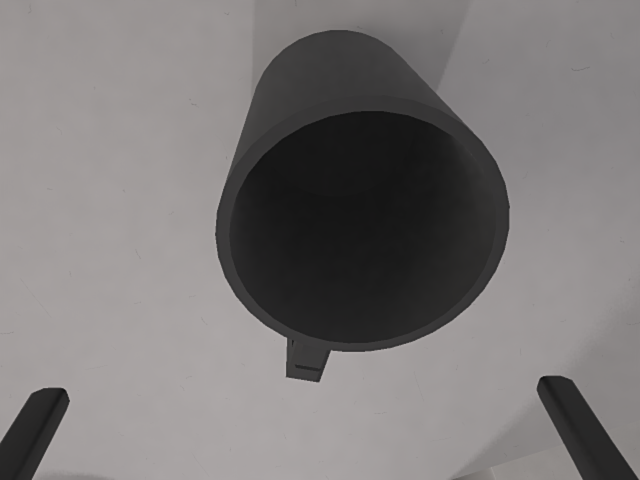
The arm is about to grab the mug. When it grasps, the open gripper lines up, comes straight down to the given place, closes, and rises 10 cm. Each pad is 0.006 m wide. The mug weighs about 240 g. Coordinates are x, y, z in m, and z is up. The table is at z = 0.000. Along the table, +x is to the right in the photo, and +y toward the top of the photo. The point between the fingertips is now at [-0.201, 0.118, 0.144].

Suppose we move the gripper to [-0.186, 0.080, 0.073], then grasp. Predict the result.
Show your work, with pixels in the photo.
Open fingertips: [218, 316] and [475, 311]
Their height above the table: 0.073 m
Way in: clear.
The fingers overlap it by 0.020 m from their tips.
Width at the pads: 0.012 m
Once gripped, the pads press on it head-on.
Weight: about 240 g
Center of mass: [340, 175], 0.044 m horizontally from the middle of where it's gripped
The pads can hold that.
Answer: It's held firmly, and lifts cleanly.

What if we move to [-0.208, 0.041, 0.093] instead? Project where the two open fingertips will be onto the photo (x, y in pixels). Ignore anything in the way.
[159, 435] and [416, 428]

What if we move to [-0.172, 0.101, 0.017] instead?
[261, 197] and [474, 194]
